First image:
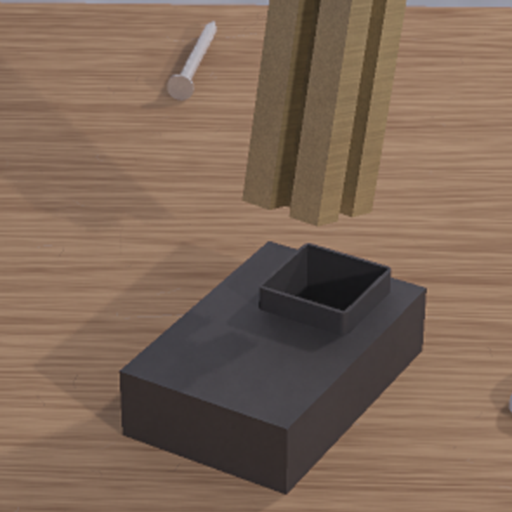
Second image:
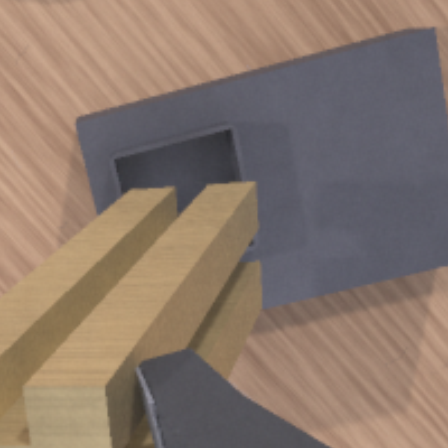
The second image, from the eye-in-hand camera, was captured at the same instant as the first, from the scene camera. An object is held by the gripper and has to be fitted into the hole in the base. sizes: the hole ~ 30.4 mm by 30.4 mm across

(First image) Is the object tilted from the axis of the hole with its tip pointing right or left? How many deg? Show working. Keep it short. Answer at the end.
Tip at x=307, y=206
50 mm back along its center line: x=330, y=51
If it were straight, that would be at x=310, y=62
The difference has a component of 19.9 px right
At about 3.26 px/mm, that's 19.9 / 3.26 = 6.1 mm
Its rear end leans asin(6.1 / 50) = 7° that way, so its tip points left
=> left, 7°
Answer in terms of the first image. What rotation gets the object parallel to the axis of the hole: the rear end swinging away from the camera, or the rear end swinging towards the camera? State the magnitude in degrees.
towards, 14°
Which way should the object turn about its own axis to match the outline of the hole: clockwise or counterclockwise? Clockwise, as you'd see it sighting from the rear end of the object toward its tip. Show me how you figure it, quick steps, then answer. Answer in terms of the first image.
Across its tip, its midline runs from x=270, y=194 to x=345, y=219
Matched to the hole, that would run from x=266, y=195 to x=348, y=218
So it's rolled about 8° clockwise
=> counterclockwise
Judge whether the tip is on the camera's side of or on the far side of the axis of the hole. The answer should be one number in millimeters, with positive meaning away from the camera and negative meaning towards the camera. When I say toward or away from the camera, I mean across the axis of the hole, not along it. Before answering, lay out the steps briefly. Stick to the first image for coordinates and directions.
Tip at x=307, y=206, hole at x=325, y=277
Gap along the axis ≈ 23.8 mm
Pushed straight in, it lands at x=305, y=270
Its miss has a component of 6.3 px away from the camera
Scale that way ≈ 1.6 px/mm
Offset = 6.3 / 1.6 = 3.9 mm
=> 3.9
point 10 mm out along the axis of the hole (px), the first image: x=326, y=250
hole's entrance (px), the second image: x=184, y=202
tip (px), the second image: x=196, y=248
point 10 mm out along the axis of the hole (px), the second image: x=187, y=208
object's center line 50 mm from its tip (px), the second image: x=149, y=309
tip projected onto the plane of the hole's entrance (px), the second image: x=189, y=231
